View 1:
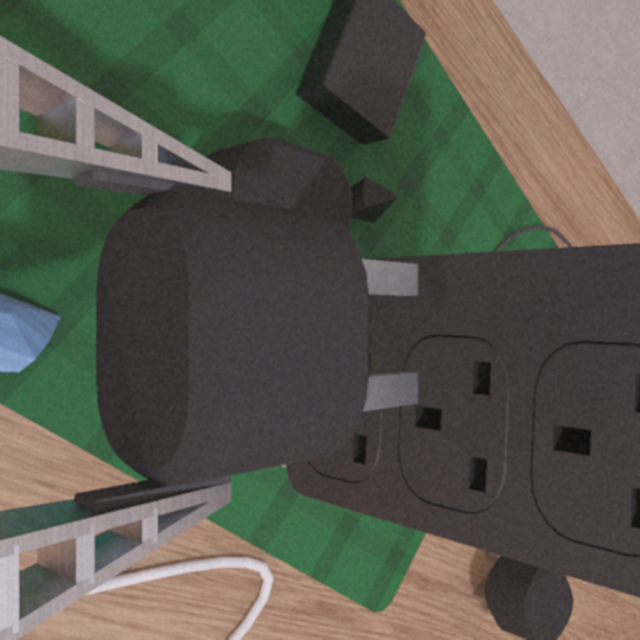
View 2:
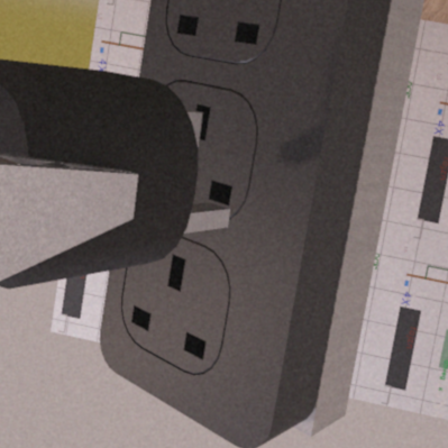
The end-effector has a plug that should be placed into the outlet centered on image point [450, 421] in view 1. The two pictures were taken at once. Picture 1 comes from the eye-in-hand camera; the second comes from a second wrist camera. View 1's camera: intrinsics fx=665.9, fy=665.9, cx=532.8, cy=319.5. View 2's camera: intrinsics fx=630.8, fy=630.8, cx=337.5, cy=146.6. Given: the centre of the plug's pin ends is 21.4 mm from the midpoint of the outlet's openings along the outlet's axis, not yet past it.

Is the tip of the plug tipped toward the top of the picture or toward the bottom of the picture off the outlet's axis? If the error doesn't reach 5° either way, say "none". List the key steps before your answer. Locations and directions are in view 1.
Tip at [381, 333]
30 mm back along its center line: [251, 336]
If it were straight, that would be at [248, 328]
The difference has a component of 7.8 px toward the bottom of the picture
At about 5.61 px/mm, that's 7.8 / 5.61 = 1.4 mm
Its tail end leans asin(1.4 / 30) = 3° that way, so its tip points toward the top of the picture
=> none
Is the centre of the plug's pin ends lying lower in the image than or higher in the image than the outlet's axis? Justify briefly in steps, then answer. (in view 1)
Tip at [381, 333], outlet at [450, 421]
Gap along the axis ≈ 21.4 mm
Pushed straight in, it lands at [451, 335]
Its miss has a component of 85.6 px toward the top of the picture
Scale that way ≈ 4.2 px/mm
Offset = 85.6 / 4.2 = 20.4 mm
=> Higher
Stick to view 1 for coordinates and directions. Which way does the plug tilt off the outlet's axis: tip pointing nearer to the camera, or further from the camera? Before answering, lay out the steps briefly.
If it were straight, the plug would be seen about 50° from end-on
It's seen about 48° from end-on
Its tail end leans 50 - 48 = 2° nearer to the camera, so its tip points further from the camera
=> Further
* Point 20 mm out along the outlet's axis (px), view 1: [384, 428]
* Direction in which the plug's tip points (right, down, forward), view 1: [0.58, 0.00, 0.82]
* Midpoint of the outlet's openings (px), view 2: [196, 149]
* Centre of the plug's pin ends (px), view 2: [191, 162]
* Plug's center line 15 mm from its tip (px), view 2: [136, 163]
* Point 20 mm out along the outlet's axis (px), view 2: [137, 147]
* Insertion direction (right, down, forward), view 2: [0.54, 0.03, 0.84]
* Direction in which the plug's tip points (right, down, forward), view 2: [0.58, 0.00, 0.82]
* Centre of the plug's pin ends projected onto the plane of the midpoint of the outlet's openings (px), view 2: [253, 162]
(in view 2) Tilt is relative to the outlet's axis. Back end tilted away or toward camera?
away
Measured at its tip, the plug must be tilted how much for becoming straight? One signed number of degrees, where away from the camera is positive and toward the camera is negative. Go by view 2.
+3°
